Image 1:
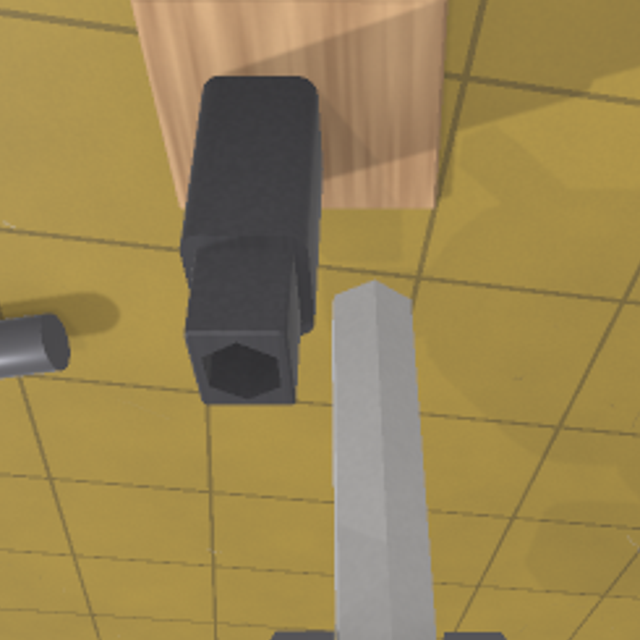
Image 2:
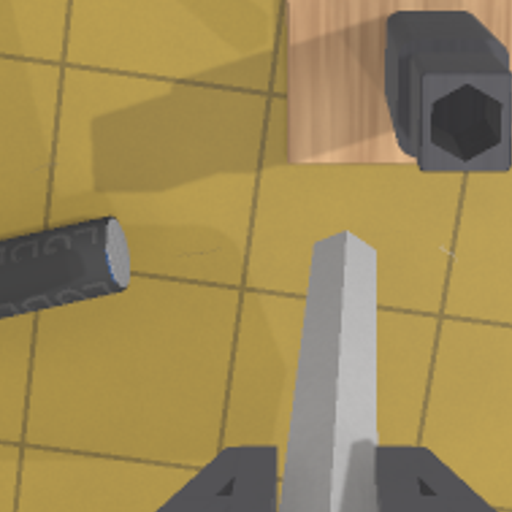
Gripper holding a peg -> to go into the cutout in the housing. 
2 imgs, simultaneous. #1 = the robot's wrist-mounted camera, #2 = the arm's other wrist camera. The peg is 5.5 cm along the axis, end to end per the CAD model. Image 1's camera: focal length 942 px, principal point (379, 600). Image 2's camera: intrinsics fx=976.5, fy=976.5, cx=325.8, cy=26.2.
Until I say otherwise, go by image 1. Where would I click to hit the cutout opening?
(242, 372)

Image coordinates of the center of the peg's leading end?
(370, 312)

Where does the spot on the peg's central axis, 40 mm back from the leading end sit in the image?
(384, 624)

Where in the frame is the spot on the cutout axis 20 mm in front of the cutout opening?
(229, 501)

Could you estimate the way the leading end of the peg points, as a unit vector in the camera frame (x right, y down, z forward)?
[-0.04, -0.85, 0.52]

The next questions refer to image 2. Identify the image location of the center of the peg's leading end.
(343, 261)

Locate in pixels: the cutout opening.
(466, 122)

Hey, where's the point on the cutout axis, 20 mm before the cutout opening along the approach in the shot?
(490, 165)

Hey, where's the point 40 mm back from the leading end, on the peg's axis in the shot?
(330, 456)

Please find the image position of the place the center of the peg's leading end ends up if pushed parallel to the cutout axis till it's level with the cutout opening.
(342, 244)

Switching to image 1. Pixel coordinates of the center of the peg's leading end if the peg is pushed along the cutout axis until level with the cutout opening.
(371, 270)

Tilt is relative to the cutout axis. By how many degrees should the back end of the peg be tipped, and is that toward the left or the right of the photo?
2°, toward the left.

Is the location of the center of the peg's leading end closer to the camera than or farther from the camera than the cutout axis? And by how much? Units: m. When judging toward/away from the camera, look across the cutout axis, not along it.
Closer, 0.0198 m

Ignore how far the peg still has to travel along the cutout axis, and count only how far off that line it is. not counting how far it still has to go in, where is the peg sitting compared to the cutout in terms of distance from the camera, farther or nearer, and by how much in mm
nearer, 19.8 mm

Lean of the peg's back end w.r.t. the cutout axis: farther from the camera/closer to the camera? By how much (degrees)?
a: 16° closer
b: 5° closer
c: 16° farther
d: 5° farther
b

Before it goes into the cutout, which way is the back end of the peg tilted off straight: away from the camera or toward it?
The back end is tilted 5° toward the camera.

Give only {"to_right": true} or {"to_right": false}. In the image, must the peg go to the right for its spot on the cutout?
{"to_right": false}

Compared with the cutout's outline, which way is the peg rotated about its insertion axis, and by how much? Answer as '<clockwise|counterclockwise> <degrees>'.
clockwise 6
